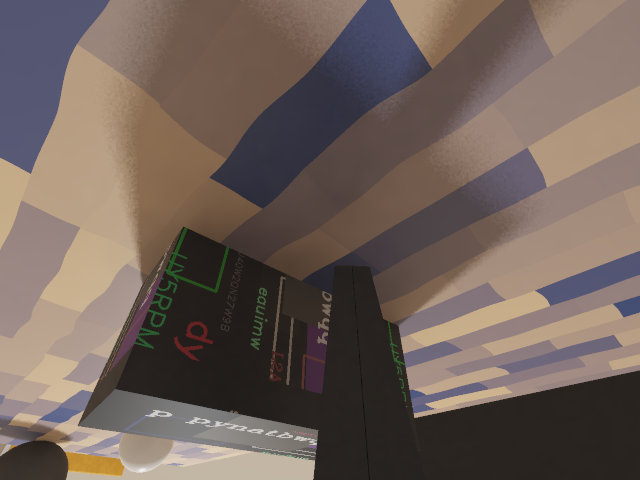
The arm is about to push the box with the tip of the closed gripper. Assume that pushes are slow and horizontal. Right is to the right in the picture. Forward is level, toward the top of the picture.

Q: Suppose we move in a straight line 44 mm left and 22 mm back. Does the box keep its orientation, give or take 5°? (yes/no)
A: no

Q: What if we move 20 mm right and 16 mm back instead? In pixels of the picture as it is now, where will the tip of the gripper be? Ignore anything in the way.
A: (405, 300)

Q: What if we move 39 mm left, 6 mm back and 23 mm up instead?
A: (208, 352)

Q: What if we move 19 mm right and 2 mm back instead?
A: (411, 276)
